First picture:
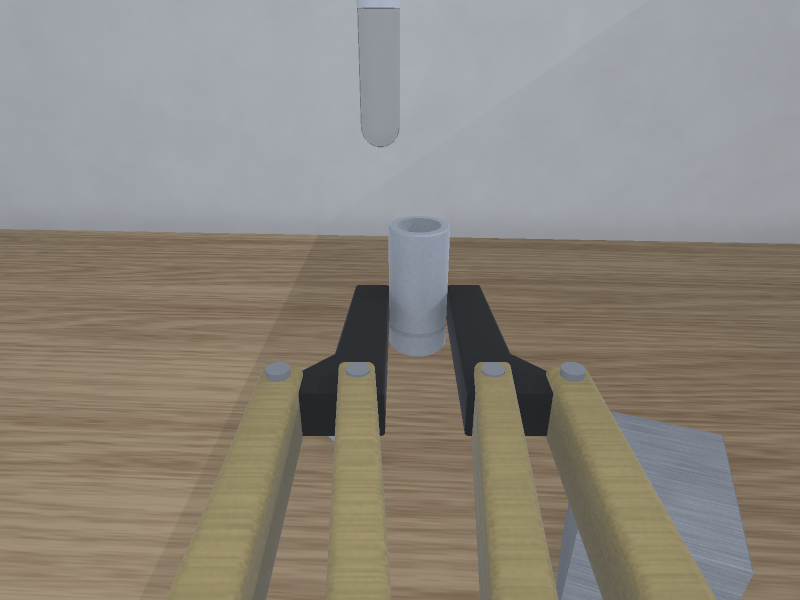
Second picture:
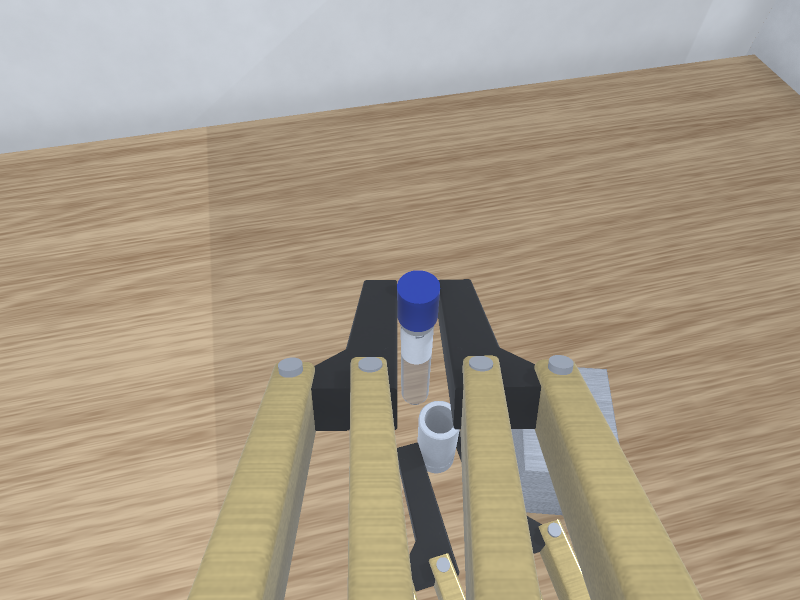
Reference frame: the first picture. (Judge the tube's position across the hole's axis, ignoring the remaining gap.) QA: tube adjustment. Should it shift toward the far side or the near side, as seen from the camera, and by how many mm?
Near side, 2 mm

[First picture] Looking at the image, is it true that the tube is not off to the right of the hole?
Yes

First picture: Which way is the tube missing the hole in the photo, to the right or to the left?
It's missing it to the left.
